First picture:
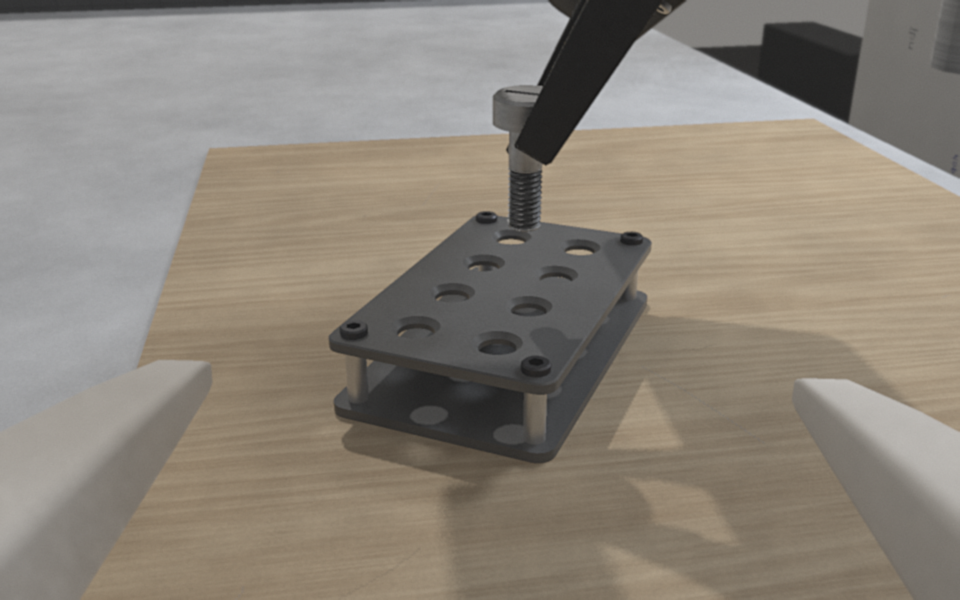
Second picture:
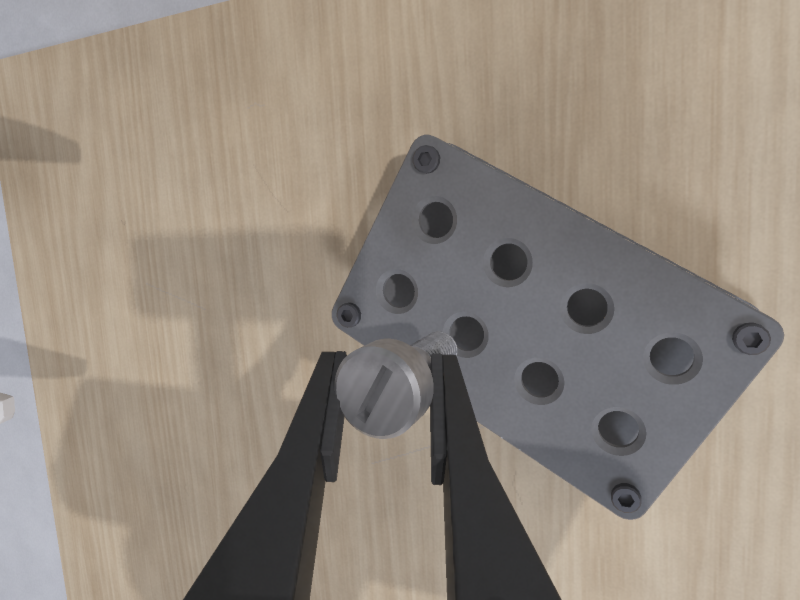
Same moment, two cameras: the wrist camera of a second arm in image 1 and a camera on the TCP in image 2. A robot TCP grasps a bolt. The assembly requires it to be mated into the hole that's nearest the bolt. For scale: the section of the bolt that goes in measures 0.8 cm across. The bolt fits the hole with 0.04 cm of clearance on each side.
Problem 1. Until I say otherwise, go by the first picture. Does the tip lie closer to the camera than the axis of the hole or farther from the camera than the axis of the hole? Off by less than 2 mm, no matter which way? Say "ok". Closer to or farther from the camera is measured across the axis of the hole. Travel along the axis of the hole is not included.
ok

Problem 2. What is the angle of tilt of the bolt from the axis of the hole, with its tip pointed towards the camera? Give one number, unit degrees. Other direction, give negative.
-2

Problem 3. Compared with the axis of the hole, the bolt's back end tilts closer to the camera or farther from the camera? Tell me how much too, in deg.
2 degrees closer

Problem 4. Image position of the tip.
[524, 225]

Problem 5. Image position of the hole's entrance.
[528, 306]

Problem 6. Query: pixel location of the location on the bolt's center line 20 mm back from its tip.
[525, 143]

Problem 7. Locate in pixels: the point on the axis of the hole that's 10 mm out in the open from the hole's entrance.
[529, 268]

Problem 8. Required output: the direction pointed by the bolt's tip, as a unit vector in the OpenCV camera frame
[0.00, 0.88, 0.47]

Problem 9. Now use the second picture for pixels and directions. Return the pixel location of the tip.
[440, 349]

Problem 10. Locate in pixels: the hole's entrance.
[465, 334]

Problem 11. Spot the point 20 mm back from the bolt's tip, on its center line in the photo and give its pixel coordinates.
[402, 374]

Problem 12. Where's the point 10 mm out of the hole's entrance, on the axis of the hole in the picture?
[454, 344]

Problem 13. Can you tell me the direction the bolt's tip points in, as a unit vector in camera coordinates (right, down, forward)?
[0.40, -0.15, 0.91]

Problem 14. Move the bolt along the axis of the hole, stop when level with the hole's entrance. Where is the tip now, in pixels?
[465, 329]

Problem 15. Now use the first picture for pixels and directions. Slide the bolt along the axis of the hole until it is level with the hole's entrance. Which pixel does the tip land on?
[522, 306]
